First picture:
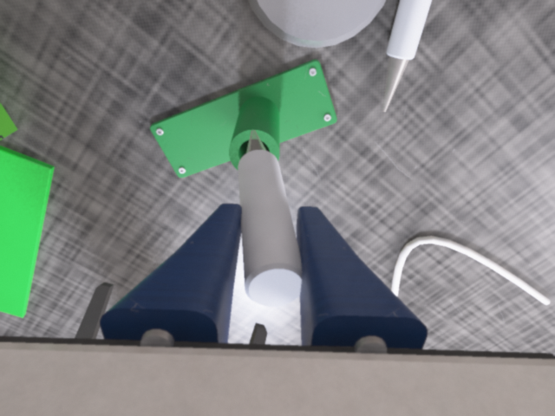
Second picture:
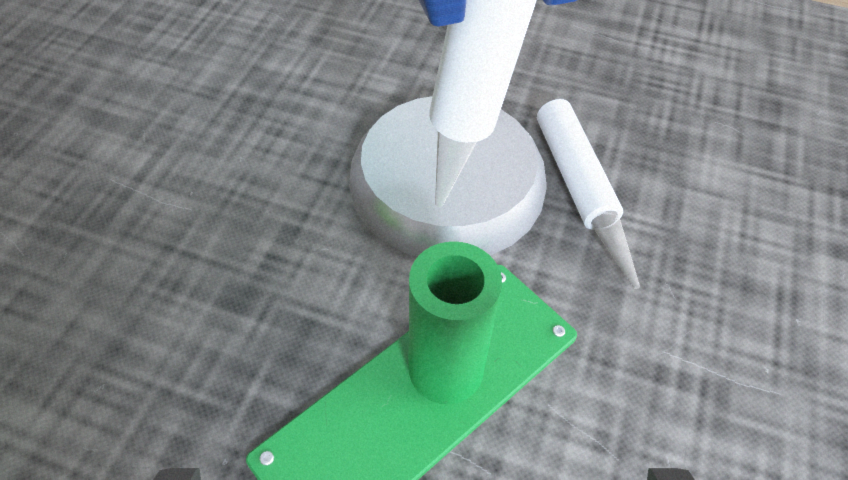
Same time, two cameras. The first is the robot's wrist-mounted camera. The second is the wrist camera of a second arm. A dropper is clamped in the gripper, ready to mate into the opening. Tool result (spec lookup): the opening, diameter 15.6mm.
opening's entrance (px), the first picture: (254, 154)
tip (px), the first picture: (253, 132)
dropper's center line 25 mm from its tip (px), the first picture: (257, 159)
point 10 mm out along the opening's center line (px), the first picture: (253, 162)
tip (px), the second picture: (439, 203)
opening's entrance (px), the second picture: (455, 279)
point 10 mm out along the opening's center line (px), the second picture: (457, 258)
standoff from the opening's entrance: 12.9 mm
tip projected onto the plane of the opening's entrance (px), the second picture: (437, 232)
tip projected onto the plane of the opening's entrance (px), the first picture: (255, 122)

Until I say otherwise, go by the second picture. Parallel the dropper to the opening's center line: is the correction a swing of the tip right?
yes

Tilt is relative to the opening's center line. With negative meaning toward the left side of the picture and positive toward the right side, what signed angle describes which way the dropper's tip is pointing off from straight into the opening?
-7°

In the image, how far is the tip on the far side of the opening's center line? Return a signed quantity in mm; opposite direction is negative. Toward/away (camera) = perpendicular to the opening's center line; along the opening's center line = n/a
15.0

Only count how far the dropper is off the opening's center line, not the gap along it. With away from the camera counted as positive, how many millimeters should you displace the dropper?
-15.0 mm

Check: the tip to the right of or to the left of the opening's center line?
left

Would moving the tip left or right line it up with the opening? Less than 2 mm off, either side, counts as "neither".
right
